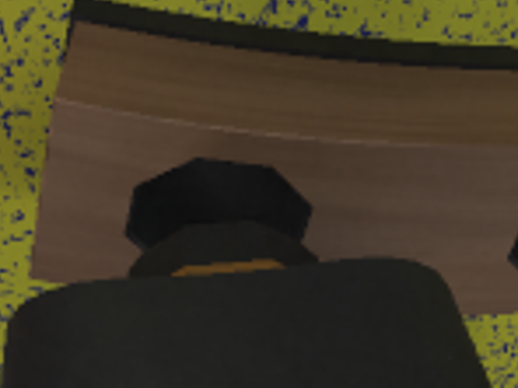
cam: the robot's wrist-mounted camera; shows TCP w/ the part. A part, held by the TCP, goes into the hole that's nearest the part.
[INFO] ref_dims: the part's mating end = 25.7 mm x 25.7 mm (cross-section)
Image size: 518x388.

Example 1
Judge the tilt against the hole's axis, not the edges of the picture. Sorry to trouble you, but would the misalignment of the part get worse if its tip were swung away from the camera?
No

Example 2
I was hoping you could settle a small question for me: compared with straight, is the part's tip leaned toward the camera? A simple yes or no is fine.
Yes

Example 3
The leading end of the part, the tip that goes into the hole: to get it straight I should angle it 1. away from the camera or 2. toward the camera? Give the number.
1

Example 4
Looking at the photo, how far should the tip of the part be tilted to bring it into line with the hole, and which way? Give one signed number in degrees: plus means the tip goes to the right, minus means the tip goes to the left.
6°

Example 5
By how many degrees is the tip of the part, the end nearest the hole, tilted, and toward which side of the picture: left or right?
6° to the left

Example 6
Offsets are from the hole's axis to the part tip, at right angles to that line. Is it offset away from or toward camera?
Toward

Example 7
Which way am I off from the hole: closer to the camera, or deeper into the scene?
Closer to the camera.

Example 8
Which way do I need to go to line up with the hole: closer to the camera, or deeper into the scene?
Deeper into the scene.
